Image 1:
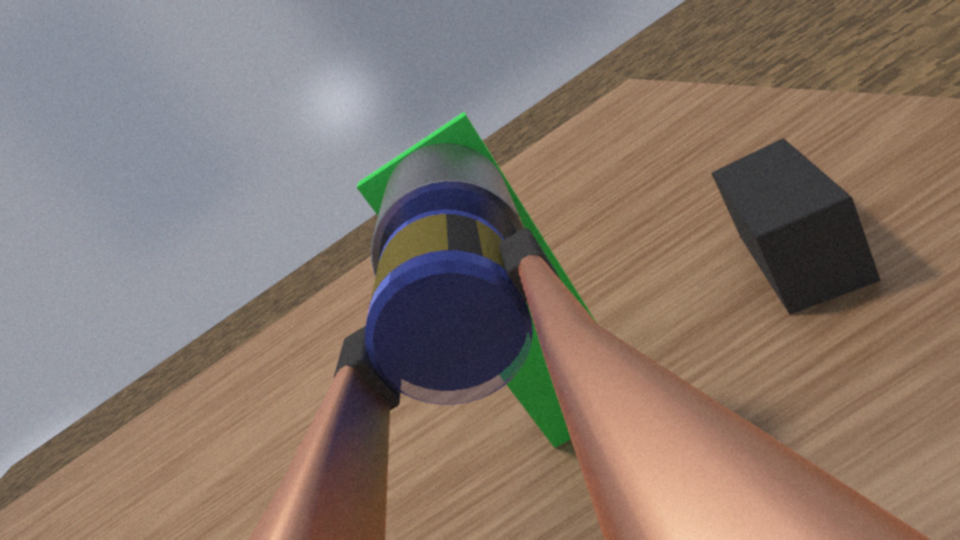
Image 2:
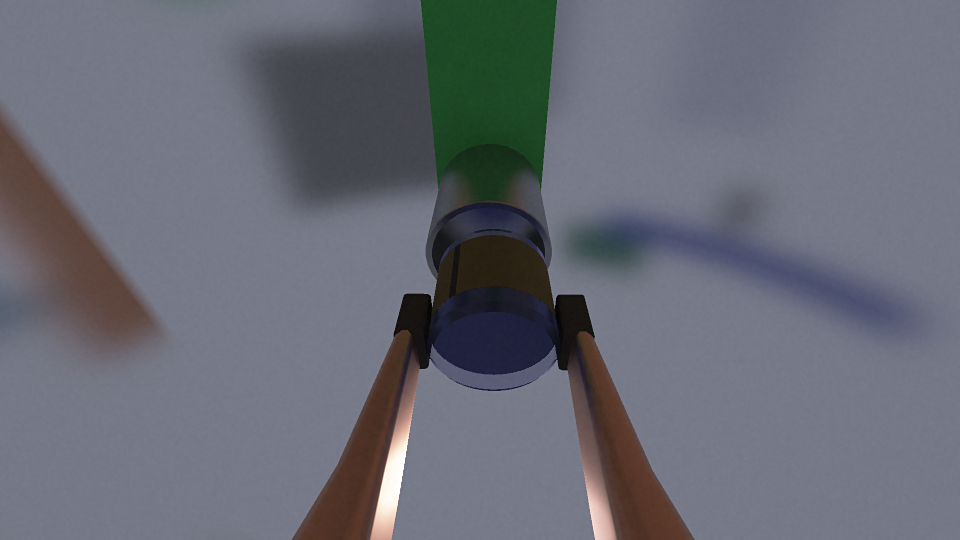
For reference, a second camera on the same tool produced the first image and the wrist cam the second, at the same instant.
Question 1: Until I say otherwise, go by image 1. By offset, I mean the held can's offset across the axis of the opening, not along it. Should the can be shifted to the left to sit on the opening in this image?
No
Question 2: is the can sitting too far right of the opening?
no
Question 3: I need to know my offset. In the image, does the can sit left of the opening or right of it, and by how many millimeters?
Left of it, 1.5 mm
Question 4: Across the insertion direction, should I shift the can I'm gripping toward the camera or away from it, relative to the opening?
I should shift it toward the camera.
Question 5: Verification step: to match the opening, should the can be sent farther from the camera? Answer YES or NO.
NO
